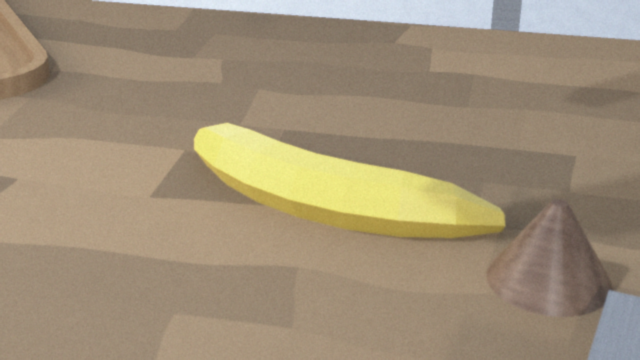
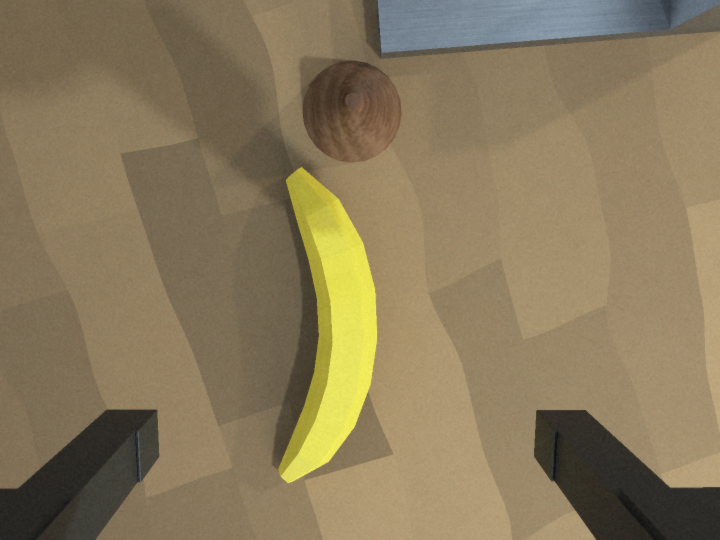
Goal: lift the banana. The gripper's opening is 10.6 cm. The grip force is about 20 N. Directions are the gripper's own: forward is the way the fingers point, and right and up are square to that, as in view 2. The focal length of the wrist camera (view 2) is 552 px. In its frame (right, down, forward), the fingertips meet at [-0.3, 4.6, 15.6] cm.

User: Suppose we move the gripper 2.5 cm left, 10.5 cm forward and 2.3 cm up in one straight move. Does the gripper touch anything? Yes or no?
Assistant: No

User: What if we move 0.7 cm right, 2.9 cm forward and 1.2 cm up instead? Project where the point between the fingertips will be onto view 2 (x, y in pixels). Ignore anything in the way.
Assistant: [368, 360]

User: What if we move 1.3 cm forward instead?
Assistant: [348, 414]
